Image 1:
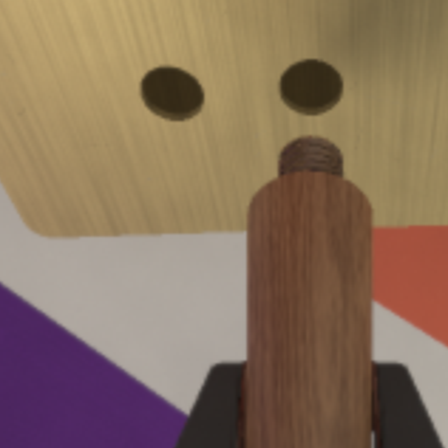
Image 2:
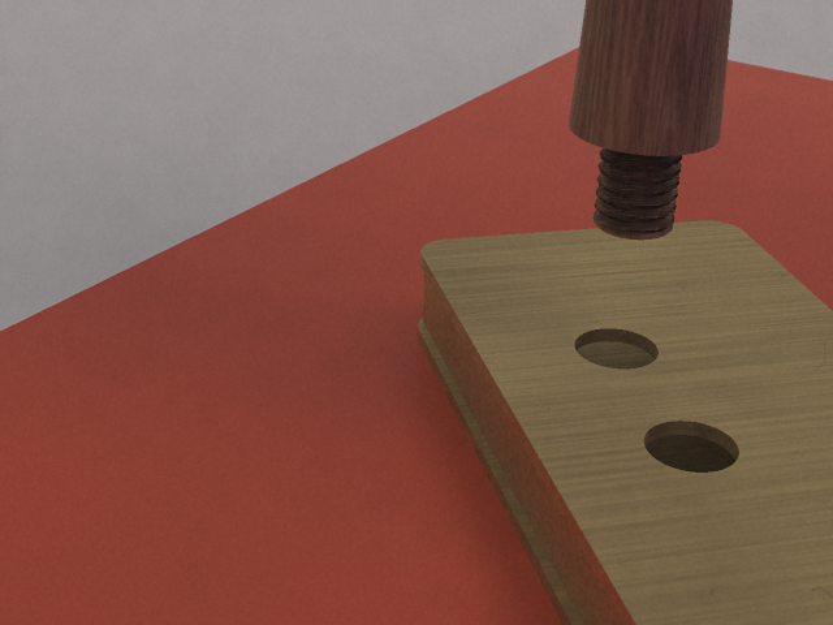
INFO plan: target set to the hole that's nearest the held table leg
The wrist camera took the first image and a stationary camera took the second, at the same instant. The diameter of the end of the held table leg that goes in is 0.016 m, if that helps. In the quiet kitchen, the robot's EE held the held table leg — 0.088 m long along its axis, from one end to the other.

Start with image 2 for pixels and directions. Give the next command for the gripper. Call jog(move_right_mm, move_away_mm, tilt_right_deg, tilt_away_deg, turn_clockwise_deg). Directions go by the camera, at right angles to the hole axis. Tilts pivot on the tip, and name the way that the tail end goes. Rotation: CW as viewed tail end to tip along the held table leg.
jog(-0.4, -0.2, 0, 0, 0)
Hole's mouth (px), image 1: (311, 88)
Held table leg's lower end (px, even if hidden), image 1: (310, 160)
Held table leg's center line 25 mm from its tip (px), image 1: (309, 237)
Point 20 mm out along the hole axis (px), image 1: (310, 138)
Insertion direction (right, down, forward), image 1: [0.01, -0.84, 0.55]
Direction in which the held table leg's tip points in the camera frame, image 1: [0.01, -0.84, 0.55]
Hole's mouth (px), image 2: (616, 348)
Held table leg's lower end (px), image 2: (632, 224)
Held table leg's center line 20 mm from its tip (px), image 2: (644, 126)
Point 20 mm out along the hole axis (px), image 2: (626, 259)
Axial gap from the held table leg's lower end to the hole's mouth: 27 mm
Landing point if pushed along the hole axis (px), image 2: (618, 348)
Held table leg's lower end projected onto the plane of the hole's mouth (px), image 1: (311, 89)

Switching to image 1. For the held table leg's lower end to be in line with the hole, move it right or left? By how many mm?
0 mm
